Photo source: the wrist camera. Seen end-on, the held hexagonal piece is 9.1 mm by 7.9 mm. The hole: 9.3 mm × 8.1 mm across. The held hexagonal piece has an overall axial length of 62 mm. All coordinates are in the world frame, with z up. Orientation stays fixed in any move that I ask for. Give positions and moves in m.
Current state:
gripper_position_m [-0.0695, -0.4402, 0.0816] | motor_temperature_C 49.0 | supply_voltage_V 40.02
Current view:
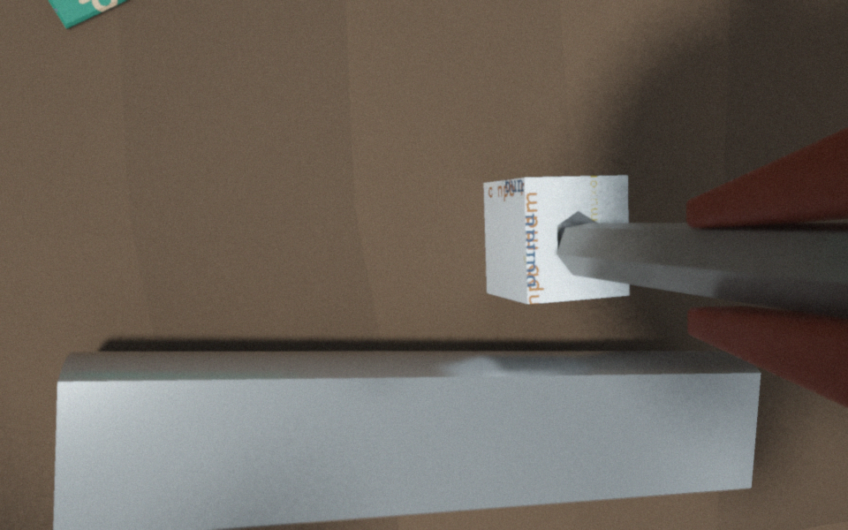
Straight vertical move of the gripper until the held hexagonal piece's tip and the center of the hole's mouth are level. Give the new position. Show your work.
Now at [-0.0695, -0.4402, 0.0816]
Move by [0.0000, 0.0000, -0.0023]
x: -0.0695 + 0.0000 = -0.0695
y: -0.4402 + 0.0000 = -0.4402
z: 0.0816 - 0.0023 = 0.0793
=> [-0.0695, -0.4402, 0.0793]
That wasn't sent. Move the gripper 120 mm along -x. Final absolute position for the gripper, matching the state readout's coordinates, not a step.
[-0.1895, -0.4402, 0.0816]
